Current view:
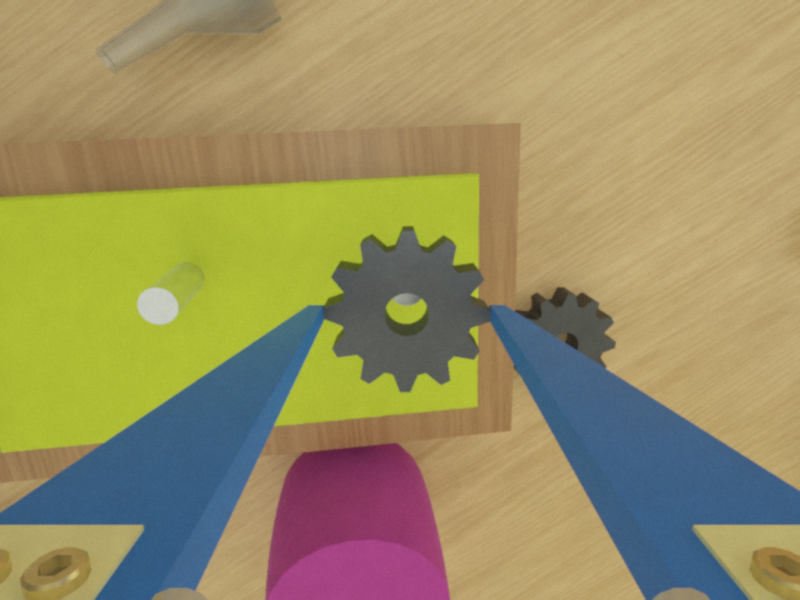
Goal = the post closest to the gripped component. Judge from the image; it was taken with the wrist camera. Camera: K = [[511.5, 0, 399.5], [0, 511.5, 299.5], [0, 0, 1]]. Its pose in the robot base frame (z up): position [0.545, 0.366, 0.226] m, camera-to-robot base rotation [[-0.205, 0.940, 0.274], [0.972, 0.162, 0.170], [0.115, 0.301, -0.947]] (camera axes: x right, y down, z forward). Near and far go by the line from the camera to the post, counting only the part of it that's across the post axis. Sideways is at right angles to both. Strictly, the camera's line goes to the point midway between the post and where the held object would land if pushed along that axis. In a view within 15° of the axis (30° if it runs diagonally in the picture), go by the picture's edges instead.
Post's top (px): (407, 288)
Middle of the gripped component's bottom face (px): (406, 304)
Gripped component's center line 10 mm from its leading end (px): (406, 312)
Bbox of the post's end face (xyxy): [389, 270, 425, 305]
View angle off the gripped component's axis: 15°
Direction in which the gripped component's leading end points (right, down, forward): [0.00, -0.25, 0.97]
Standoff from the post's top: 3.3 mm
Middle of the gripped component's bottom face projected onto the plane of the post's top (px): (405, 301)
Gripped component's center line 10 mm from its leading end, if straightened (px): (410, 314)

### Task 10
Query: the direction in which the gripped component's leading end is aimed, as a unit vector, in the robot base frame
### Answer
[0.03, 0.12, -0.99]

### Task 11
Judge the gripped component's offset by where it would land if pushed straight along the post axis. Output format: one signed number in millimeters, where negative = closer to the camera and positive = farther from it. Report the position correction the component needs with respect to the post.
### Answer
-3.8

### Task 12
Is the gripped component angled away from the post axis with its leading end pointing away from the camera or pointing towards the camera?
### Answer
Away

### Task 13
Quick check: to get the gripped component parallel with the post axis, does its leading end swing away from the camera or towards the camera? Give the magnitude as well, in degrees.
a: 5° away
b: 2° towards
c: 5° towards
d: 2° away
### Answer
c

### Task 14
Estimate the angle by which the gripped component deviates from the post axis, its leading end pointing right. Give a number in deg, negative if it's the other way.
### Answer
+5

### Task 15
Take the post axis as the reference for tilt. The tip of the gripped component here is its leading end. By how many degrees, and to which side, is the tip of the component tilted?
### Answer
5° to the right

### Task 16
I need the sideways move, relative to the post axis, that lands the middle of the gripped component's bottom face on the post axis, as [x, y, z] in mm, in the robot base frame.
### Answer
[-4.5, -0.1, 0.0]
